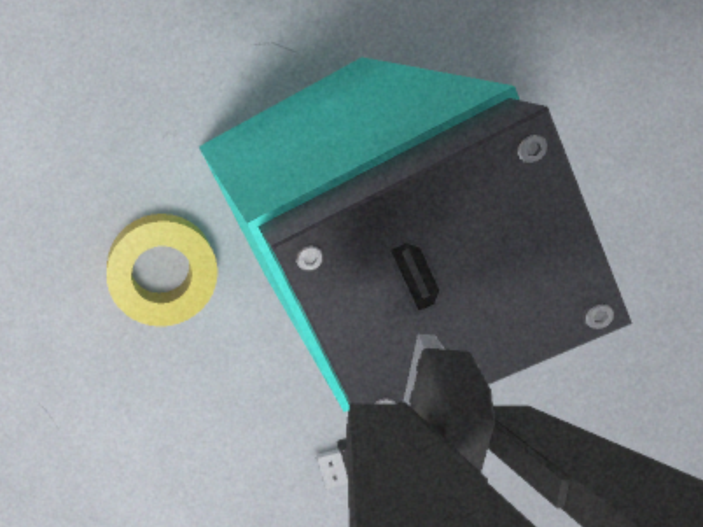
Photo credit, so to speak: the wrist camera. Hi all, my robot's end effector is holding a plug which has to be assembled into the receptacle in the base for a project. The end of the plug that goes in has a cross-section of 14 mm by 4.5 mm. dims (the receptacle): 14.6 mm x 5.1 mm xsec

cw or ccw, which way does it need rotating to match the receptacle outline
ccw
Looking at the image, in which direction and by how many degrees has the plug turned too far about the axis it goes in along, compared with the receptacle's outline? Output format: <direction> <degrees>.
clockwise 31
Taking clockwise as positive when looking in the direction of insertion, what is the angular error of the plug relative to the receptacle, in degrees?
31°
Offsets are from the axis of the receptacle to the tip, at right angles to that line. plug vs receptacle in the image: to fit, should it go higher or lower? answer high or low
high
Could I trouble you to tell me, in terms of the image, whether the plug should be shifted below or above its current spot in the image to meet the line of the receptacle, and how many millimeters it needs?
Above, 8.6 mm
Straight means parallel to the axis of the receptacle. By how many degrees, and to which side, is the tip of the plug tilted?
7° to the right
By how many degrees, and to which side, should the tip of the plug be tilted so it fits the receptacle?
7° to the left
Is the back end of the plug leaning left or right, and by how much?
Left, 7°
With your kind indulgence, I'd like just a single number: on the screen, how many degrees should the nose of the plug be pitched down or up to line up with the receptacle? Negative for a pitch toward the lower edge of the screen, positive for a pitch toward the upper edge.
-5°
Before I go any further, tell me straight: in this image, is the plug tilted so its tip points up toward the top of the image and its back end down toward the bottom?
Yes
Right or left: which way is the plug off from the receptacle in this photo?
It's off to the left.
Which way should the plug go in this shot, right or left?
It should go right.
